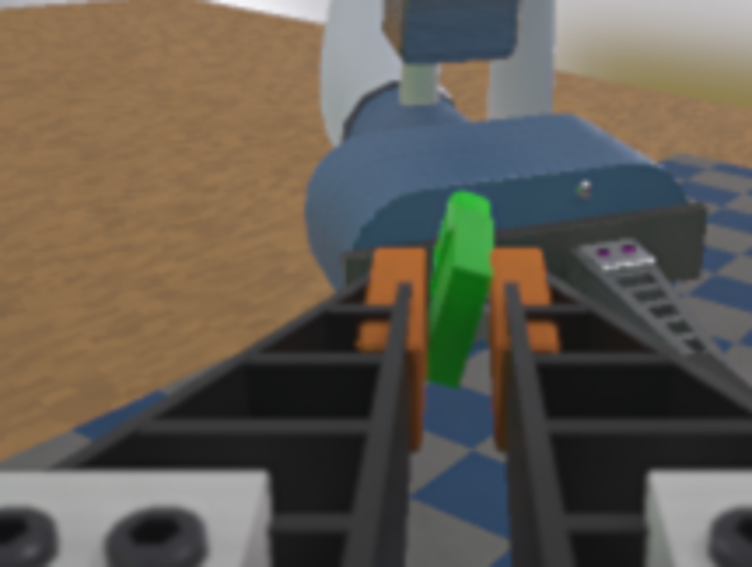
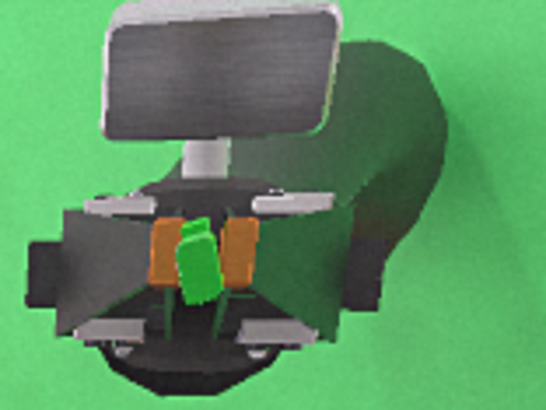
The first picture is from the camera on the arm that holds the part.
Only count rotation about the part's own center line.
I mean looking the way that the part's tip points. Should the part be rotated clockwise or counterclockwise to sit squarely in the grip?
Counterclockwise
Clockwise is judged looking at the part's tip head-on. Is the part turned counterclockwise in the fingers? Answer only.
Yes
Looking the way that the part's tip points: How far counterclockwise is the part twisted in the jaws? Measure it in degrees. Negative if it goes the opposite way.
-16
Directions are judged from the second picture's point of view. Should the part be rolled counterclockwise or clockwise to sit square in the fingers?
Clockwise
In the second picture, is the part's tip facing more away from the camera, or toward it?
Toward
